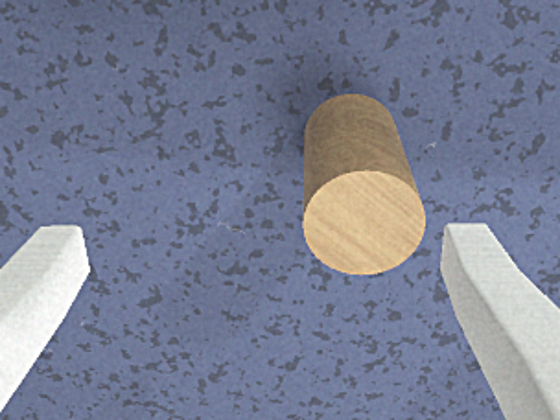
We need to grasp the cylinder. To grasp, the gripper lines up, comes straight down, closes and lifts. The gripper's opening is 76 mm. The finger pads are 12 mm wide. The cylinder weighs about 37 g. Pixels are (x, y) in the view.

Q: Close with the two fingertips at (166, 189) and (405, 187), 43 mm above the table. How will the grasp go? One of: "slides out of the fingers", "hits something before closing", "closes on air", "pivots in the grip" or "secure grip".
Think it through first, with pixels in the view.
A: Way in: a finger hits the cylinder at (416, 237).
Answer: hits something before closing
